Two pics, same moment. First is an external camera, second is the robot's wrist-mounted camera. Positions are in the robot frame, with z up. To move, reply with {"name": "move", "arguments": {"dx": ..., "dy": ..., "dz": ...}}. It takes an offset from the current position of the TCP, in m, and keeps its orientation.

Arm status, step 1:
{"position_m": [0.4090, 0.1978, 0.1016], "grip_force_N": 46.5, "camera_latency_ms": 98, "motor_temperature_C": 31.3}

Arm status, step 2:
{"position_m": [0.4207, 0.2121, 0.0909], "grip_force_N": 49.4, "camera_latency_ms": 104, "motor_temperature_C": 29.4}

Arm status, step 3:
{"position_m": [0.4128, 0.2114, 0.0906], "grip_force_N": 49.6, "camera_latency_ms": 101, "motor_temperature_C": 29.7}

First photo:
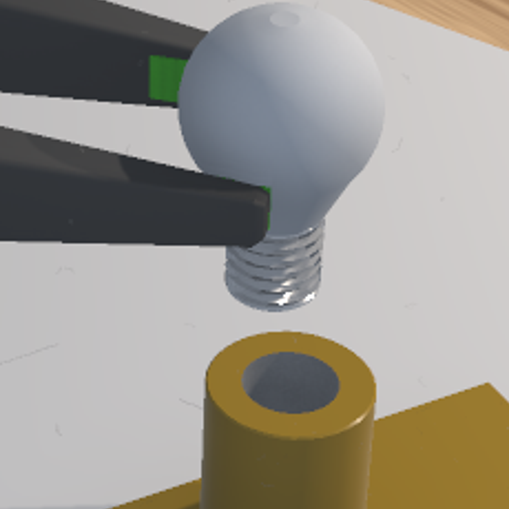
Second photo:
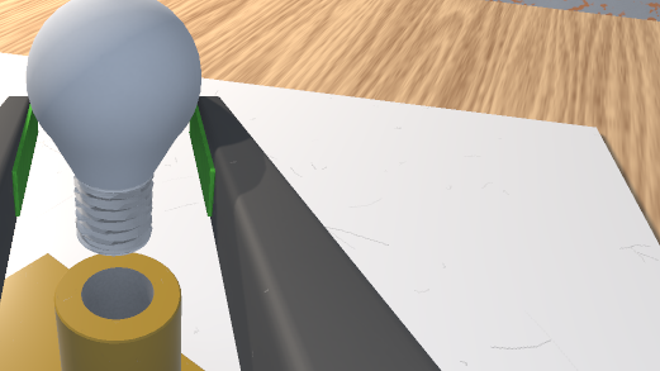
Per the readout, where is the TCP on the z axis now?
0.0906

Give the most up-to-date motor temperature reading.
29.7 C

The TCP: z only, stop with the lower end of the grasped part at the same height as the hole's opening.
{"name": "move", "arguments": {"dx": 0.0000, "dy": 0.0000, "dz": -0.0209}}
